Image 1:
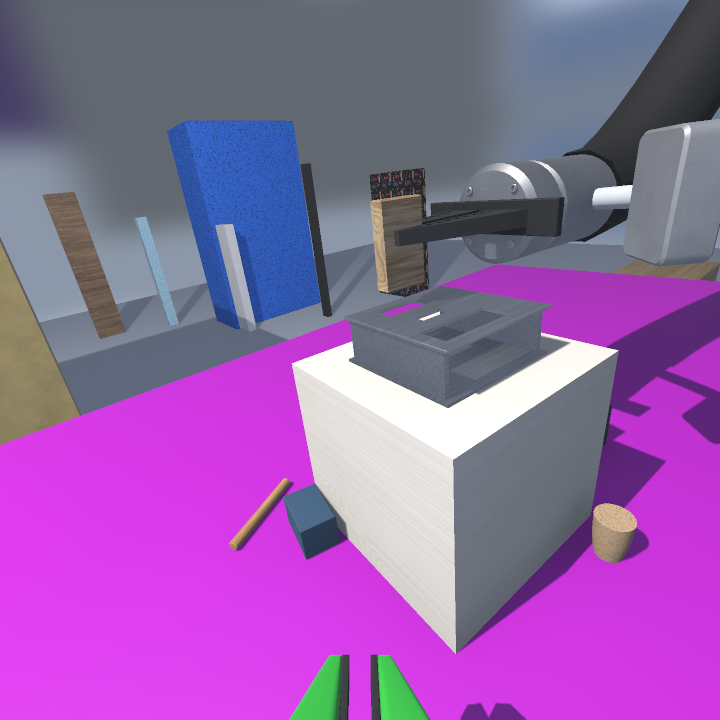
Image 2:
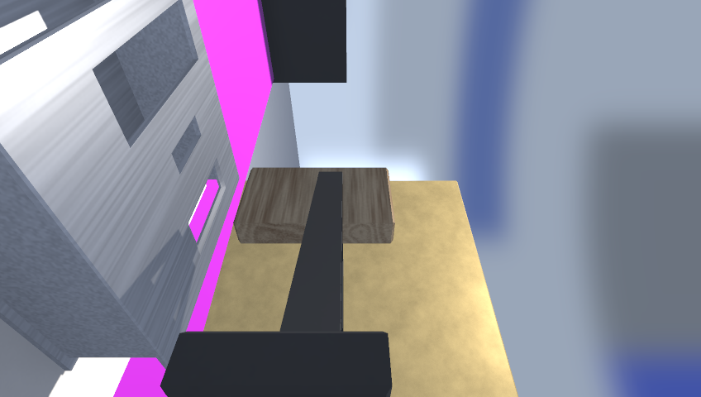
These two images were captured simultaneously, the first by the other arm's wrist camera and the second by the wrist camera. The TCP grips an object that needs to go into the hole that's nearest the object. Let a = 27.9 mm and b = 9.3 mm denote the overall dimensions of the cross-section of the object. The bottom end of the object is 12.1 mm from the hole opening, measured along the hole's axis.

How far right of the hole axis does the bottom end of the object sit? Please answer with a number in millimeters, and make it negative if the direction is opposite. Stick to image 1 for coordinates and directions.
0.0
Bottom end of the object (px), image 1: (401, 287)
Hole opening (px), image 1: (403, 307)
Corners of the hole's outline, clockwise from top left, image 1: (379, 311), (414, 300), (426, 302), (390, 315)
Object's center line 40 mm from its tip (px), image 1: (397, 215)
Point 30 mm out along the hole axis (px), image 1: (399, 256)
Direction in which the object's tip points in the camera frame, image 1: [0.11, 0.91, 0.40]
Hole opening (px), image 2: (208, 203)
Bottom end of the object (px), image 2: (244, 203)
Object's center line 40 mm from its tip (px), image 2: (363, 203)
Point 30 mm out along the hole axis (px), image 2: (297, 203)
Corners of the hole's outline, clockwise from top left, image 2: (216, 165), (223, 187), (200, 245), (190, 223)
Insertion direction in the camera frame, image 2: [-1.00, 0.00, 0.00]
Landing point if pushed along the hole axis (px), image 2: (208, 203)
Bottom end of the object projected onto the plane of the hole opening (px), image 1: (403, 307)
